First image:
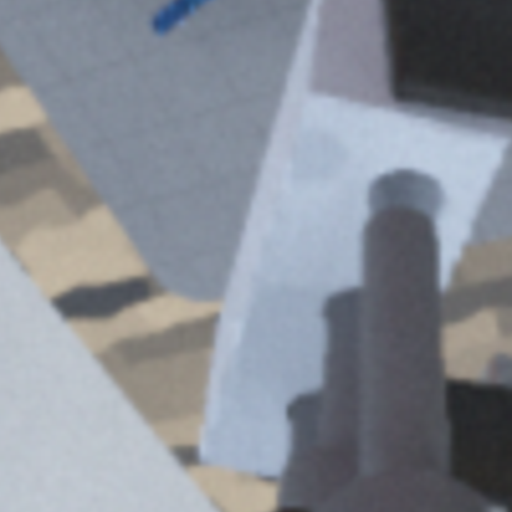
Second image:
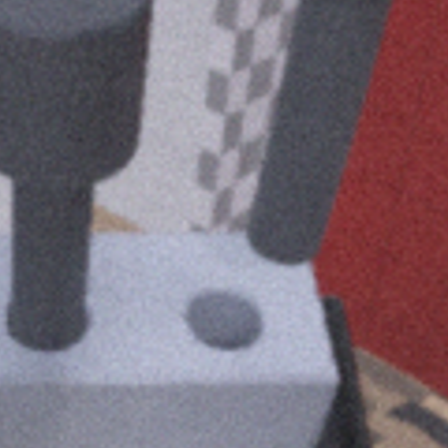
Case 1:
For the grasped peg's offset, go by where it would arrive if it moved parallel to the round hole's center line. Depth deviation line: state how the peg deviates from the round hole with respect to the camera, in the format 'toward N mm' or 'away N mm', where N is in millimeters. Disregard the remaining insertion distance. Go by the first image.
toward 4.9 mm
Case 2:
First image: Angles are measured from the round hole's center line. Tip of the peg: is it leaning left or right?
Left.
